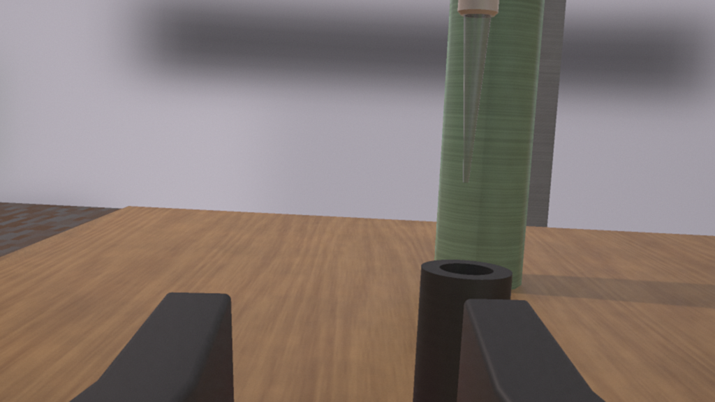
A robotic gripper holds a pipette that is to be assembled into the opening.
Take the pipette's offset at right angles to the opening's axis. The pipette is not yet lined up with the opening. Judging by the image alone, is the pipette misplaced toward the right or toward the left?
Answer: Toward the left
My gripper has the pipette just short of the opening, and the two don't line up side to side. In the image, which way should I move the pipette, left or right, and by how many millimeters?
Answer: Right, 2 mm
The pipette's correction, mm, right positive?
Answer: 2 mm
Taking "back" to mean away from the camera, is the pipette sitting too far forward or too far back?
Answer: too far back
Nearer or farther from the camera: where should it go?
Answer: nearer
